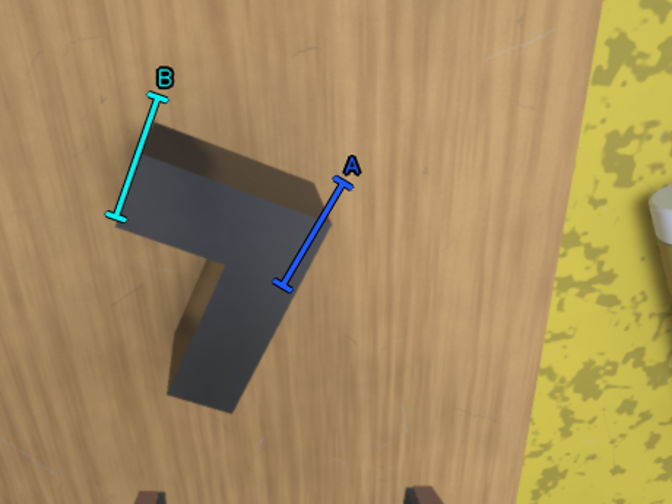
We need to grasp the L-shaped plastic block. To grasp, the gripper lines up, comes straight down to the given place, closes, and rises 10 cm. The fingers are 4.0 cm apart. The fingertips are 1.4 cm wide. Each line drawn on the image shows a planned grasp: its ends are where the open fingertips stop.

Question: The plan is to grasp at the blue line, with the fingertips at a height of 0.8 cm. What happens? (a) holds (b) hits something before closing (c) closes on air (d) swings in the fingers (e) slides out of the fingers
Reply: b
